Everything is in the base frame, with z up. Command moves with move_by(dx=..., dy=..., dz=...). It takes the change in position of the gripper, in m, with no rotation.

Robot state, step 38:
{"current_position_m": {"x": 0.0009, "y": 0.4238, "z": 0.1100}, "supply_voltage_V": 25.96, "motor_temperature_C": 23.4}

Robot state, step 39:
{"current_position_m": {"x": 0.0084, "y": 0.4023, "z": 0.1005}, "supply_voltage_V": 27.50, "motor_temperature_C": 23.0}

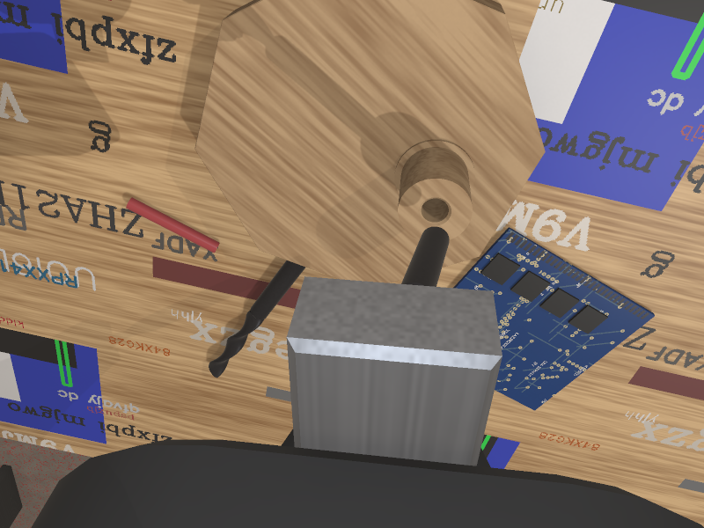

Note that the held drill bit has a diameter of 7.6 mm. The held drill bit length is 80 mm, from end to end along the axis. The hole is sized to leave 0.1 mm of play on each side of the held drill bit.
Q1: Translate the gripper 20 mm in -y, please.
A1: move_by(dx=0.0000, dy=-0.0200, dz=0.0000)
